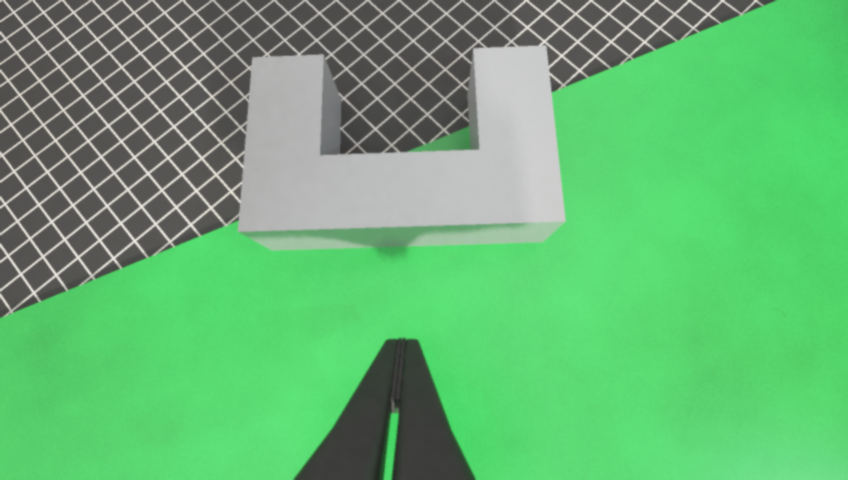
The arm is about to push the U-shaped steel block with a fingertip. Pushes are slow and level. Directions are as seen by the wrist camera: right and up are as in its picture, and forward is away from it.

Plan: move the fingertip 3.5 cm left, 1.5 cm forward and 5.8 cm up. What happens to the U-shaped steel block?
It slides, and turns clockwise by about 25° (seen from above).

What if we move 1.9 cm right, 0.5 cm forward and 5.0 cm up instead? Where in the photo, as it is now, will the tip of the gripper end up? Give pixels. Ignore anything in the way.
(464, 180)
